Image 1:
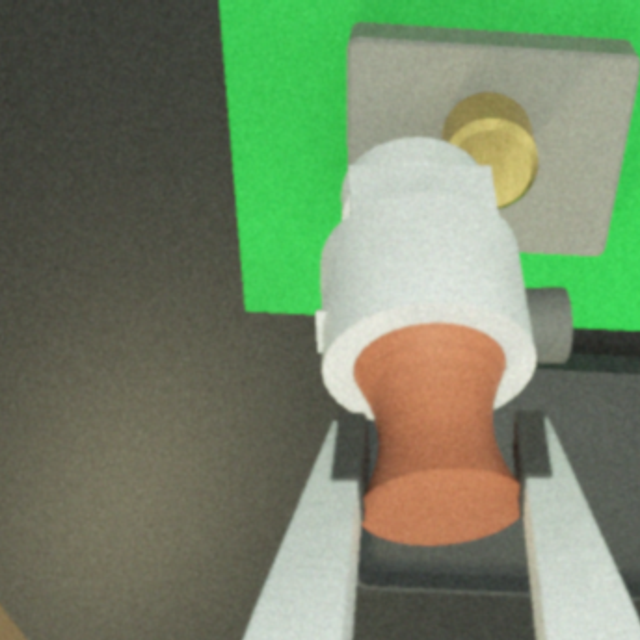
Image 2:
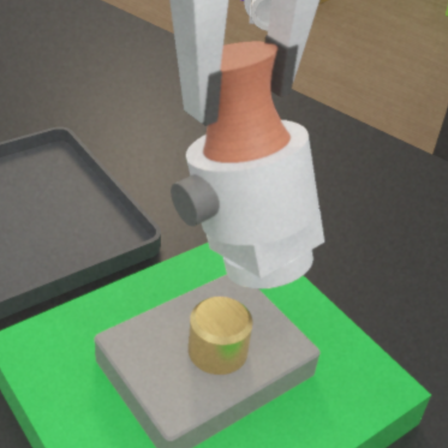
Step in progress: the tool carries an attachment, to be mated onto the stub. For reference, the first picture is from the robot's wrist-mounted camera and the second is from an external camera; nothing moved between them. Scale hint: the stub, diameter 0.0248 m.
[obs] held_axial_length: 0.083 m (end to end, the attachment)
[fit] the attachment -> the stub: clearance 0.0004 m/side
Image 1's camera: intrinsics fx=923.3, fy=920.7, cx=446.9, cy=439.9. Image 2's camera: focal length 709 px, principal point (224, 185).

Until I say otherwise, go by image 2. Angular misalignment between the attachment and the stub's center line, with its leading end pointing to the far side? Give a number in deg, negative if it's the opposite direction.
-10
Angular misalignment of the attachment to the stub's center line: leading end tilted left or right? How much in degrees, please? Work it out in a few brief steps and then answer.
Leading end at (269, 263)
50 mm back along its center line: (247, 146)
If it were straight, that would be at (286, 159)
The difference has a component of 41.2 px left
At about 2.85 px/mm, that's 41.2 / 2.85 = 14.5 mm
Its rear end leans asin(14.5 / 50) = 17° that way, so its leading end points right
Answer: 17° right
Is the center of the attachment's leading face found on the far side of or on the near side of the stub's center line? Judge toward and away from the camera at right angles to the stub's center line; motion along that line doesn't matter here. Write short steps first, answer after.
Image 2: leading end at (269, 263), stub at (222, 316)
Image 1: leading end at (413, 193), stub at (490, 169)
Let g be the gap along the axis, d the offset away from image 2's camera, and s the offset to the right in image 2
s ≈ 15.3 mm
In image 2 it looks 22.1 mm out along the axis: 0.67 g + 0.74 d - 0.03 s = 22.1
In image 1 it looks -18.6 mm across the axis (right is positive): -0.82 d - 0.57 s = -18.6
Solving: g = 20.4 mm, d = 12.0 mm
Answer: far side
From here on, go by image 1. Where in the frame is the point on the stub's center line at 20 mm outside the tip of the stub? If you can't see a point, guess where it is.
(495, 204)
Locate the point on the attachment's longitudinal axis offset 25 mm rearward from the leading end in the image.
(421, 274)
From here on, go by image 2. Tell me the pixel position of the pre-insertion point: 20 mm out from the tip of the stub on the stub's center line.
(226, 280)
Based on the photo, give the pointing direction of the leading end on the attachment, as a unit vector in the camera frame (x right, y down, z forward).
[0.19, 0.89, 0.42]
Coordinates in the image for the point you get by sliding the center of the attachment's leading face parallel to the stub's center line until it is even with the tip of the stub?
(263, 299)
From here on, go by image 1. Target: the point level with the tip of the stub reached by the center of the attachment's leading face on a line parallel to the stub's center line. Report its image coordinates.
(414, 158)
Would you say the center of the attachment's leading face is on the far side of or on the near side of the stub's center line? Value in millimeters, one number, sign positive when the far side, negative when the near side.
-4.0
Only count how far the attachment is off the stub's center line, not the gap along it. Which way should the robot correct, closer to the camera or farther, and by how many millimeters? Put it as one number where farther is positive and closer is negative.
+4.0 mm
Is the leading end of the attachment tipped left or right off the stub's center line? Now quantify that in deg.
3° left
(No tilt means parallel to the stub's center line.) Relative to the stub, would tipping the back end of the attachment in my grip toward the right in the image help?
No
